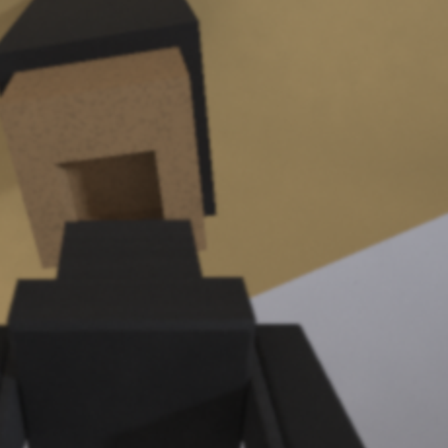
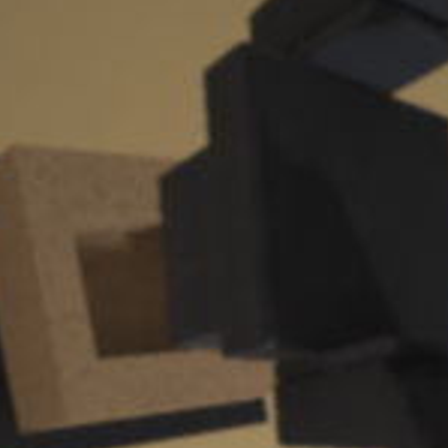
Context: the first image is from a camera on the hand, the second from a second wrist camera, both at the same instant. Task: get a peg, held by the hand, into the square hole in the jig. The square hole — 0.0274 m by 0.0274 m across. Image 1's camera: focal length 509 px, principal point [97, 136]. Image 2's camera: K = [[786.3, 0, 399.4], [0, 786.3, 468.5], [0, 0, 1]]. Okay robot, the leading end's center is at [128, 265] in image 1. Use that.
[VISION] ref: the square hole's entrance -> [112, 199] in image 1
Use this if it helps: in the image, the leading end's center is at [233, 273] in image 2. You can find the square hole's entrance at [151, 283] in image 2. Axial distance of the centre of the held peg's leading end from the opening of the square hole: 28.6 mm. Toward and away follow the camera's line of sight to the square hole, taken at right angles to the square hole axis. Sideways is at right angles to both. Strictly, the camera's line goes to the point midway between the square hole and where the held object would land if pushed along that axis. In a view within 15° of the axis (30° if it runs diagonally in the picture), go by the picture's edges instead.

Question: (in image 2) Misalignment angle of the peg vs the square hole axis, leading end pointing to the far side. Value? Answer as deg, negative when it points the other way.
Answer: 0
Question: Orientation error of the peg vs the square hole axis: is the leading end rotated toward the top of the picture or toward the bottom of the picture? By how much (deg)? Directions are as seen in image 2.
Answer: 0°
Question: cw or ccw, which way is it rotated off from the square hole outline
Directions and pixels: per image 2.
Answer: cw
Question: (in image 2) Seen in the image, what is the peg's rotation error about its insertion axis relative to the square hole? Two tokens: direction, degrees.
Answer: clockwise 7
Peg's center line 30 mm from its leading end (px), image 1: [131, 379]
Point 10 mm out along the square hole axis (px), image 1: [111, 220]
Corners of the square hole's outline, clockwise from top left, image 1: [54, 163], [154, 149], [166, 233], [73, 244]
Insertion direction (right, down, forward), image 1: [0.04, -0.43, 0.90]
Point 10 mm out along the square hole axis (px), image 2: [175, 272]
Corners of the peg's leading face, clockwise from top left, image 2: [161, 188], [287, 213], [296, 349], [172, 341]
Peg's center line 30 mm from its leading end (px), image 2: [345, 228]
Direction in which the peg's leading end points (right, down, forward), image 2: [-0.69, 0.04, 0.73]
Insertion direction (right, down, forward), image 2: [-0.69, 0.04, 0.73]
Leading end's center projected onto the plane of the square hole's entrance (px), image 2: [155, 305]
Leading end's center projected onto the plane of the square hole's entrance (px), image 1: [126, 197]
